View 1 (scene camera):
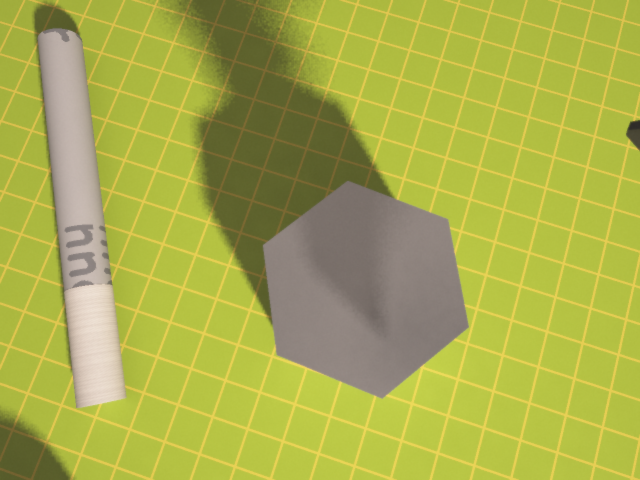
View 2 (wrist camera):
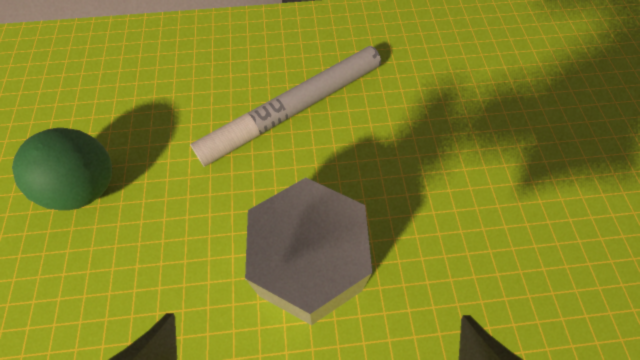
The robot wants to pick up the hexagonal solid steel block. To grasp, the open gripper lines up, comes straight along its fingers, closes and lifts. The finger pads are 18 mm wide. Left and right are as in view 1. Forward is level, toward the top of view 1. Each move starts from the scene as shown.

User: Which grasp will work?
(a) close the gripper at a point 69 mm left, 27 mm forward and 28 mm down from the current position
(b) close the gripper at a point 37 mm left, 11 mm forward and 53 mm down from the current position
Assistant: (b)

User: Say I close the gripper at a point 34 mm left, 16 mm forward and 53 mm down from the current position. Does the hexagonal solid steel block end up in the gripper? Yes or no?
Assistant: Yes
